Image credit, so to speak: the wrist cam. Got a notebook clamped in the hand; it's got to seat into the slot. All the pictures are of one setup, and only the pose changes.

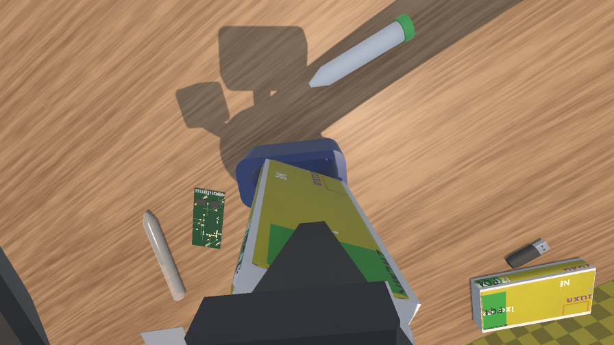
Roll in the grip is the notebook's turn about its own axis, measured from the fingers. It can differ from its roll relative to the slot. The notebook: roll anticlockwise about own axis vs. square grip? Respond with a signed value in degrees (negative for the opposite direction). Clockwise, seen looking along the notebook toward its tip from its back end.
-26

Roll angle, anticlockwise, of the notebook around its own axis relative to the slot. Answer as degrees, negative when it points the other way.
-26

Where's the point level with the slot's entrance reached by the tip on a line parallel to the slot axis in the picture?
[302, 175]

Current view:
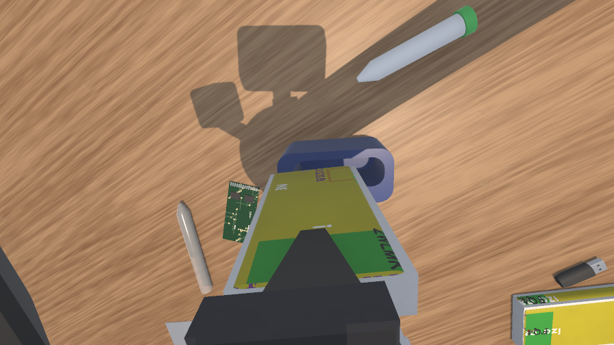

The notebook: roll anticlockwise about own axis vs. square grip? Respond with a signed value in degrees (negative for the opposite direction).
0

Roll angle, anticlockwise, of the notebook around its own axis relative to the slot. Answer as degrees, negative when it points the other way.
+2

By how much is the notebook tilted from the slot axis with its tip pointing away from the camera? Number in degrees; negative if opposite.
0

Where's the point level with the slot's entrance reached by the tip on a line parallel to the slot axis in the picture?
[313, 178]
